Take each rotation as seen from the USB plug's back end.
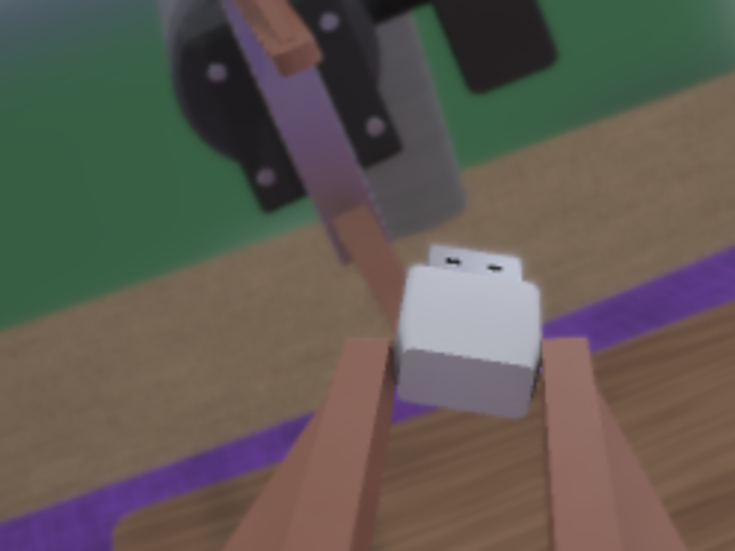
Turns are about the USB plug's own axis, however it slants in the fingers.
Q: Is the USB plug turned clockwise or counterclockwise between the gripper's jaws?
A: Clockwise
